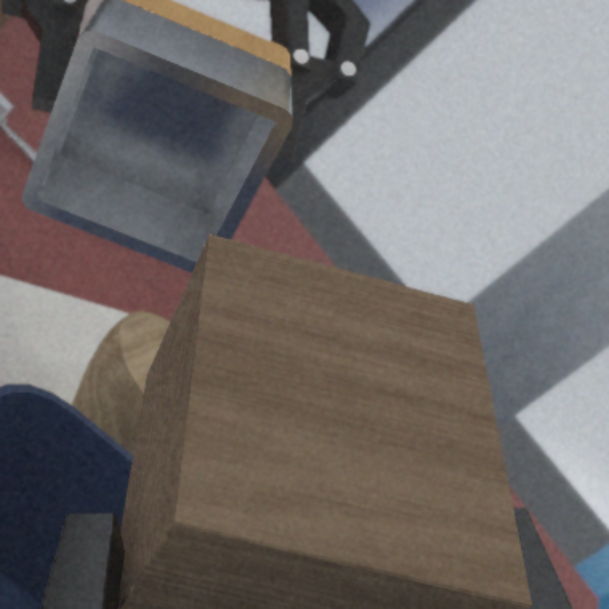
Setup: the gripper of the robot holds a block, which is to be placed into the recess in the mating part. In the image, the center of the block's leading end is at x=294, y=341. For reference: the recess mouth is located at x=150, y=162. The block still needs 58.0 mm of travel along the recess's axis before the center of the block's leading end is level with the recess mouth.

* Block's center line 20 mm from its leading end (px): x=293, y=440
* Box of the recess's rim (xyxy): [36, 46, 275, 263]
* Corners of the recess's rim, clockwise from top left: x=93, y=46, x=275, y=121, x=201, y=263, x=36, y=199
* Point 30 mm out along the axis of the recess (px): x=132, y=228
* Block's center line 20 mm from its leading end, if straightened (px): x=297, y=423
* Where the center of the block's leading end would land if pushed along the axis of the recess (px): x=290, y=183
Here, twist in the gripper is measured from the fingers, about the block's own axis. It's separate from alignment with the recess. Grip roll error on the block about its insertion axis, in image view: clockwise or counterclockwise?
clockwise
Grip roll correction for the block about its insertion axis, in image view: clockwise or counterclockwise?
counterclockwise
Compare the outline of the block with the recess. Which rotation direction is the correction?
Clockwise
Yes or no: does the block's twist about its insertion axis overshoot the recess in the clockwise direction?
No
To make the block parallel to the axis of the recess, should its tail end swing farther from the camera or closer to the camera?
Closer
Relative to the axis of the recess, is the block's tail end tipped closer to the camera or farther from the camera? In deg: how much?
14° farther
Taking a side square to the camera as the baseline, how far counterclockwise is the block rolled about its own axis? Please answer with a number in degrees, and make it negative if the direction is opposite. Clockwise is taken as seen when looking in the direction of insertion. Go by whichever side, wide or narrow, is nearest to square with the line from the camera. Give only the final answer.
-20
